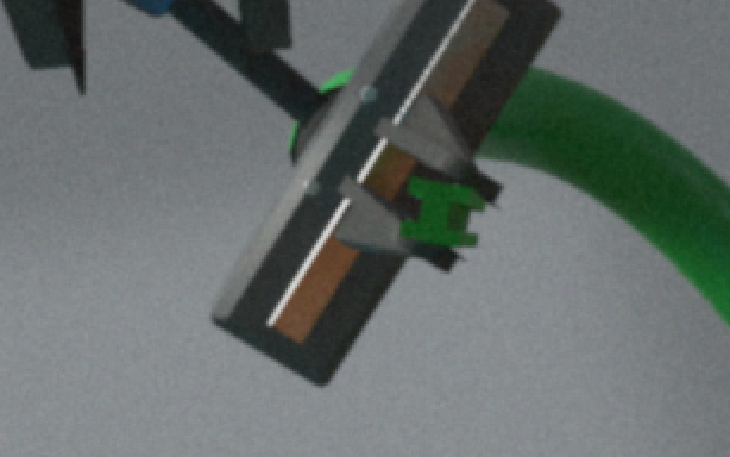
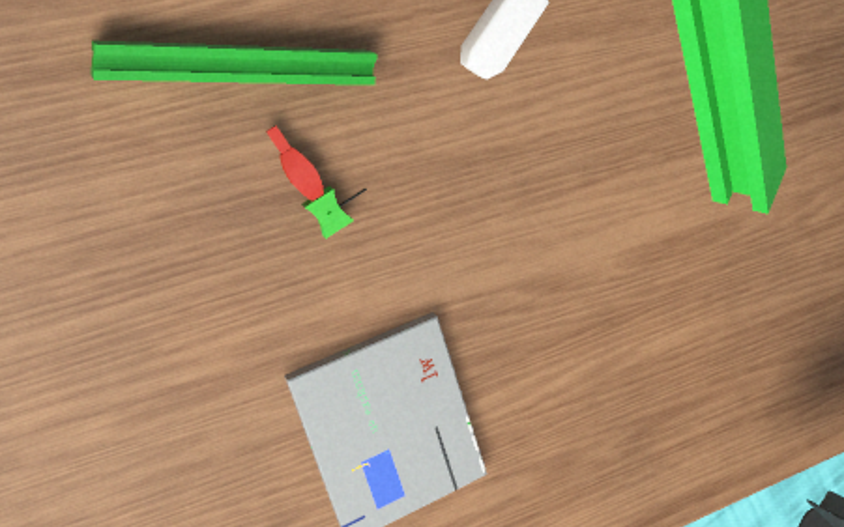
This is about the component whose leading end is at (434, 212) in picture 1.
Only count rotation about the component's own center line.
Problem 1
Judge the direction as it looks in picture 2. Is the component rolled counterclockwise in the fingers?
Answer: no

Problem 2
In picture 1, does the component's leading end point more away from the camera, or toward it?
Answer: toward
